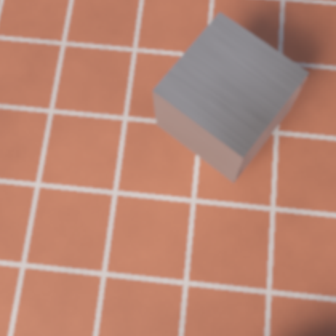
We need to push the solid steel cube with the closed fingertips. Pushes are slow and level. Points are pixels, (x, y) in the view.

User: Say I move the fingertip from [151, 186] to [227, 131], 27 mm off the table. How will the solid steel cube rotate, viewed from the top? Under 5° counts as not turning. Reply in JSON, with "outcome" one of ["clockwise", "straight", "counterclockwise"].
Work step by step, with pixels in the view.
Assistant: In the view, it goes mostly right.
The center of mass is at [227, 100].
The push's line passes below the center of mass.
Pushing right, below the center of mass, turns it counterclockwise.
Answer: {"outcome": "counterclockwise"}
